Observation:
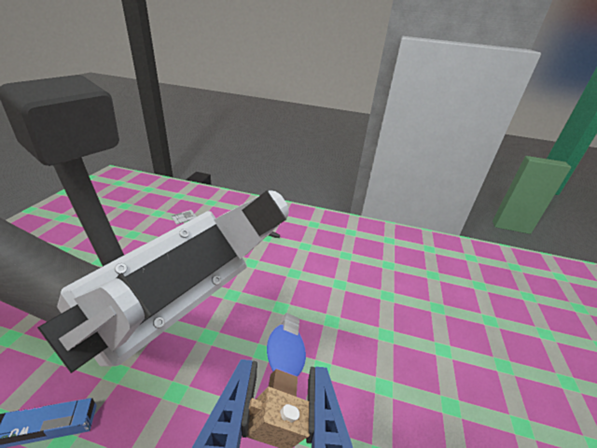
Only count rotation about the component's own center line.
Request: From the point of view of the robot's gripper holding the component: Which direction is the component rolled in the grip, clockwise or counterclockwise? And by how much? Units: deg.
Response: 25 degrees clockwise
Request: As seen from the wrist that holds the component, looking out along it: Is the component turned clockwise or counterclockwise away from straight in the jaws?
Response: clockwise
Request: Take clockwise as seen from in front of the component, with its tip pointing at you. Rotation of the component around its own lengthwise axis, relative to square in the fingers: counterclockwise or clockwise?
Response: counterclockwise
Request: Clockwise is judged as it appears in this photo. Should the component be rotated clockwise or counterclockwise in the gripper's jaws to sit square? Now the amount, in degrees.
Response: 25 degrees counterclockwise
